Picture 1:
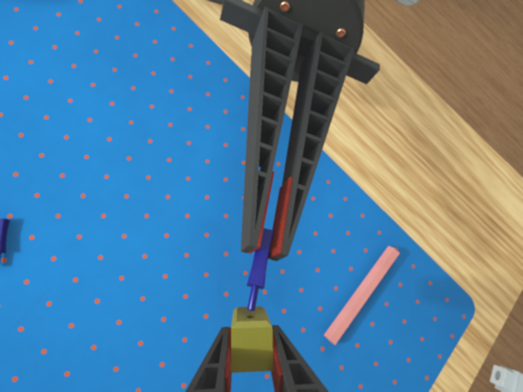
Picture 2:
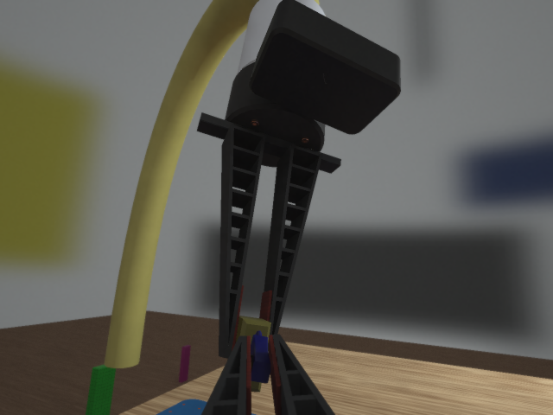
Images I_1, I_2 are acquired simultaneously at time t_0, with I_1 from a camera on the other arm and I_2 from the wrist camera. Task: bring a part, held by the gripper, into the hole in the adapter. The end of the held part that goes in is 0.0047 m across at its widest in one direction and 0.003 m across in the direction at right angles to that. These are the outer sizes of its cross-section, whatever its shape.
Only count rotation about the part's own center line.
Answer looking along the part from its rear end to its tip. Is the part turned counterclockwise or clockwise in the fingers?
Clockwise
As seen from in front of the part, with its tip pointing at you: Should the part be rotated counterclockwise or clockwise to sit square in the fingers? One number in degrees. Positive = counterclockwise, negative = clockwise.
-13.7
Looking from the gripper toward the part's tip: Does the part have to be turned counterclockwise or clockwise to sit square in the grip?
Counterclockwise
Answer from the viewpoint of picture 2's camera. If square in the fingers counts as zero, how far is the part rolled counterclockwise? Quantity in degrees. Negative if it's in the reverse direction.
-13.7
